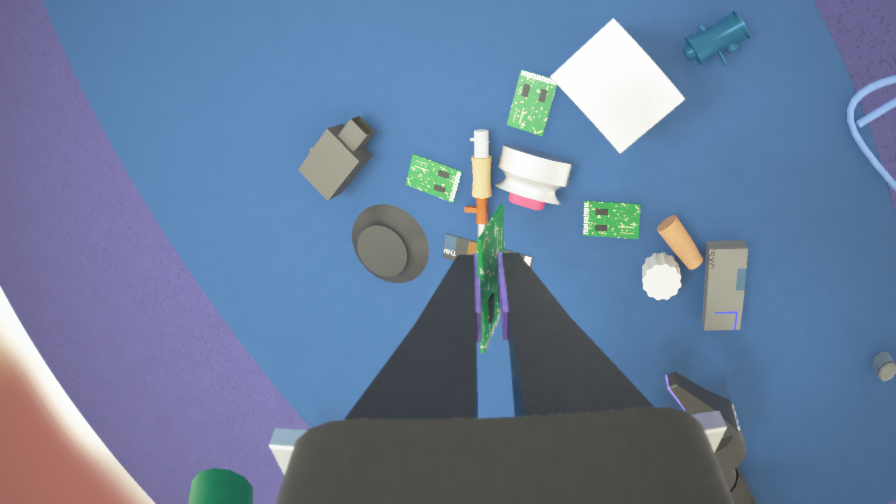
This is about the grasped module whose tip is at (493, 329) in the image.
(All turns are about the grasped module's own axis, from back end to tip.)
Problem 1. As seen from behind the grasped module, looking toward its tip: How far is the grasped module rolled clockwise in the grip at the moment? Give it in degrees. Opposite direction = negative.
18
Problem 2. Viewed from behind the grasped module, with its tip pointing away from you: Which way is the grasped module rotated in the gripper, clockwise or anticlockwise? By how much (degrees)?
18 deg clockwise
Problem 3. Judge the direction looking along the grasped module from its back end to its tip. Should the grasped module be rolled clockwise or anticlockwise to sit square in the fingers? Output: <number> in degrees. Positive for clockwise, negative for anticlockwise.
-18
